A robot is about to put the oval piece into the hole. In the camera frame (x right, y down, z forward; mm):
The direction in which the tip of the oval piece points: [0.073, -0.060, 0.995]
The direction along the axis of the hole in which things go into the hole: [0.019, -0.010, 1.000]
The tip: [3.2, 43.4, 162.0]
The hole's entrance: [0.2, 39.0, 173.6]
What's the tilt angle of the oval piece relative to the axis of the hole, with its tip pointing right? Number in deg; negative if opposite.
+3.1

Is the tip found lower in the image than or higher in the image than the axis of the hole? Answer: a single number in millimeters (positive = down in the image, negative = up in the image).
+4

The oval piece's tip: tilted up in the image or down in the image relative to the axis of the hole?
Up

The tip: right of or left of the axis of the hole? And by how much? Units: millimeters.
Right, 3 mm
